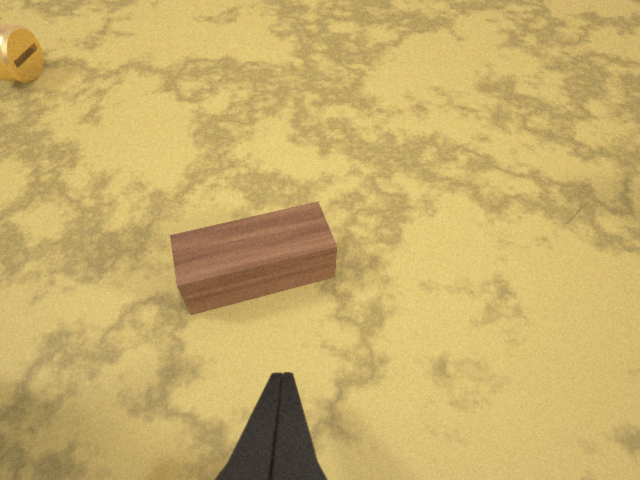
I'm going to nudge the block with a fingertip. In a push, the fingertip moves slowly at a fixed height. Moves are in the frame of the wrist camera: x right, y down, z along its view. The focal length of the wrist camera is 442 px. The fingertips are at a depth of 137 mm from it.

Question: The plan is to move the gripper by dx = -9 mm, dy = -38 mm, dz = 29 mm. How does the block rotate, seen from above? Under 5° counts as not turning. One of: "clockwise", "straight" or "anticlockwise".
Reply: anticlockwise

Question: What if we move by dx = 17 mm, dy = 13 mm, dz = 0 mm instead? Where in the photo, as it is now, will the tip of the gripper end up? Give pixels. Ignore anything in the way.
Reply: (337, 421)

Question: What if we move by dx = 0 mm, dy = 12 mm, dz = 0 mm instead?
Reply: (282, 418)
